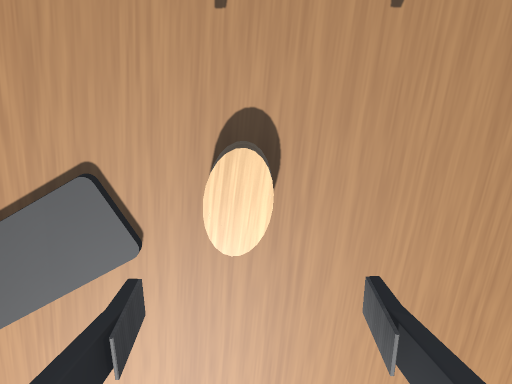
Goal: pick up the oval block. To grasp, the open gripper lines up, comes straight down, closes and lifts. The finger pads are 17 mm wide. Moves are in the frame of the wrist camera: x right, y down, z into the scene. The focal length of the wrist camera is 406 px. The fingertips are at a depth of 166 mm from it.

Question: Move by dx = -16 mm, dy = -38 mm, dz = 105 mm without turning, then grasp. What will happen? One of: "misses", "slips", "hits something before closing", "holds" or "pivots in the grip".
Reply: holds
